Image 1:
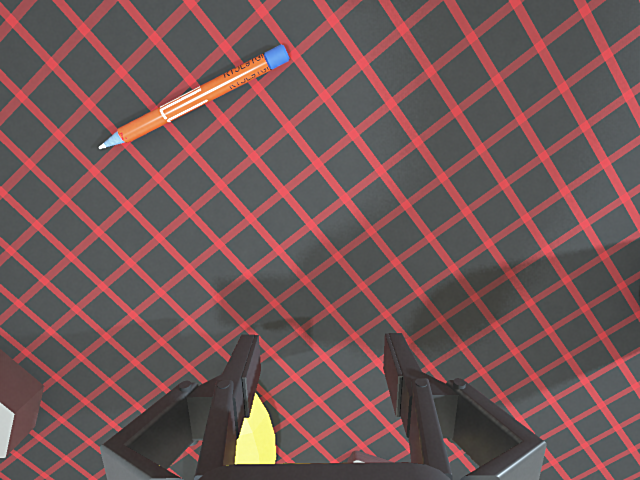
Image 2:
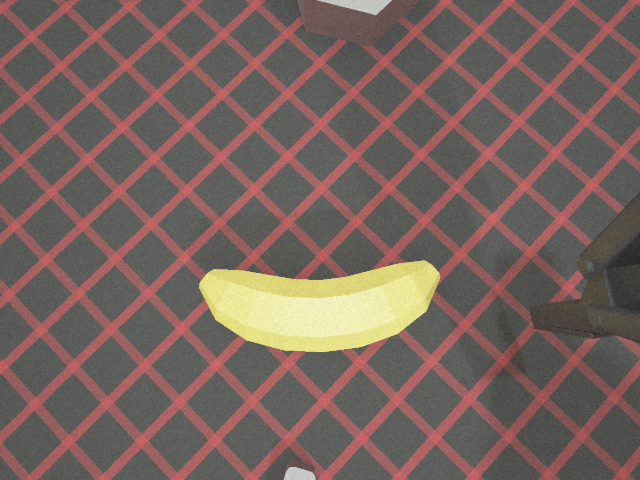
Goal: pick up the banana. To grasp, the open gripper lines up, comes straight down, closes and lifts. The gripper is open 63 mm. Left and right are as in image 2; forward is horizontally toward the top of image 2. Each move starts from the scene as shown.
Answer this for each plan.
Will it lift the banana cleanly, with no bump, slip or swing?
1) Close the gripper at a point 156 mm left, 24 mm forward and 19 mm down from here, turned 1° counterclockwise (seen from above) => No.
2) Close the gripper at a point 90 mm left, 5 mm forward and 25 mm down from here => No.
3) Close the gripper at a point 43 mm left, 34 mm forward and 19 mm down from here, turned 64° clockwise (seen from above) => No.
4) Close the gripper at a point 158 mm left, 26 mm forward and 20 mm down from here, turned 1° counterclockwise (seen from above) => No.
